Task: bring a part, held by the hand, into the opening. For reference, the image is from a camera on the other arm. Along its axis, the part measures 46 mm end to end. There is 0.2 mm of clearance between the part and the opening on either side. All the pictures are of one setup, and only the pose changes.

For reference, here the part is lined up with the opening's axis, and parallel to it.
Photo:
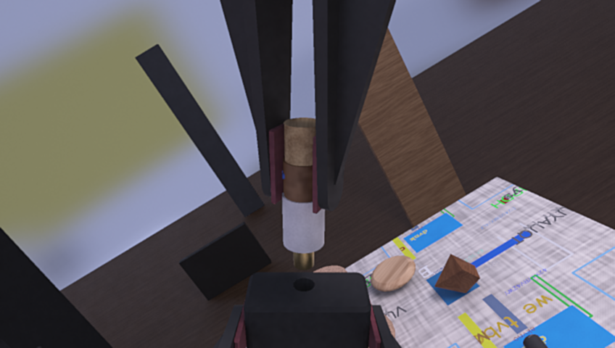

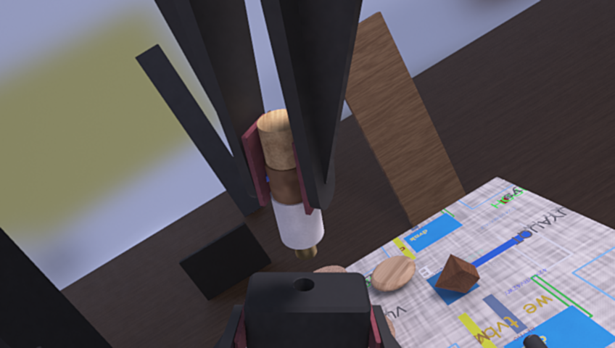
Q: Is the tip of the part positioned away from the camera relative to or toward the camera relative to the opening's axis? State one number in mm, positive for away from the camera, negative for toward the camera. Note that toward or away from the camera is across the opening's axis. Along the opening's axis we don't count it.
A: -3.2
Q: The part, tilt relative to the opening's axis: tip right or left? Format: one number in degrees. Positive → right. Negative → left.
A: +8
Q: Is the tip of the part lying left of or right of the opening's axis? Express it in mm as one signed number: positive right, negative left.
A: +0.8
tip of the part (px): (306, 252)
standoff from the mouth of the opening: 14.2 mm

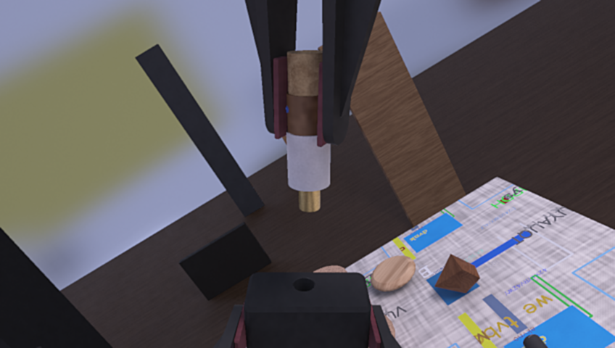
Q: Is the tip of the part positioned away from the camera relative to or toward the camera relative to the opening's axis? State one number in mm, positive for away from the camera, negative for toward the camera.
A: +4.0
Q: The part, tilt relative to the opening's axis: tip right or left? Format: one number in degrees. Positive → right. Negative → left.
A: +1
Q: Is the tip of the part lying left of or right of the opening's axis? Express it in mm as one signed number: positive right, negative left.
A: +1.8
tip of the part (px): (309, 207)
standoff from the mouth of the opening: 25.7 mm

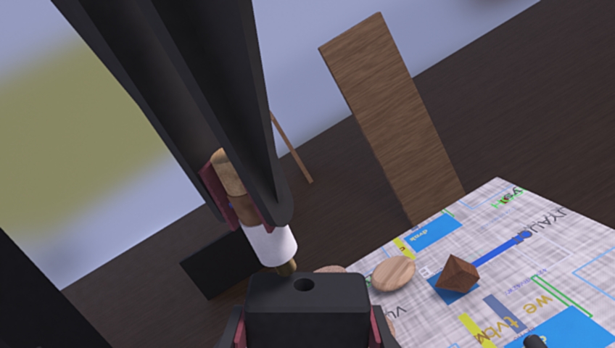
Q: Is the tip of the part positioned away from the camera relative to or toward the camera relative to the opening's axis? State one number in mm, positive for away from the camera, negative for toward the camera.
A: +3.2
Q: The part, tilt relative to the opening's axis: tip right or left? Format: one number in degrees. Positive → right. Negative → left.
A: +19
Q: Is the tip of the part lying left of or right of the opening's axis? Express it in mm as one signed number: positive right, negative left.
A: -5.4
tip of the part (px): (287, 269)
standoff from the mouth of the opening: 3.6 mm
